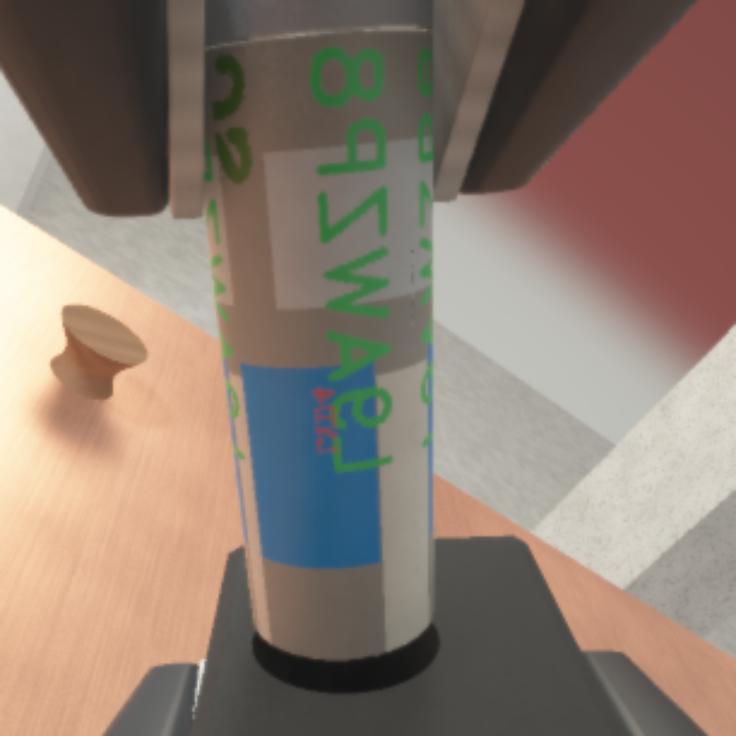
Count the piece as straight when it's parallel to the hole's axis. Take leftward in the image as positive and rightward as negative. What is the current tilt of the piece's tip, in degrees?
-2°

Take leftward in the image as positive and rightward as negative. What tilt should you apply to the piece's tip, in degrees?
2°
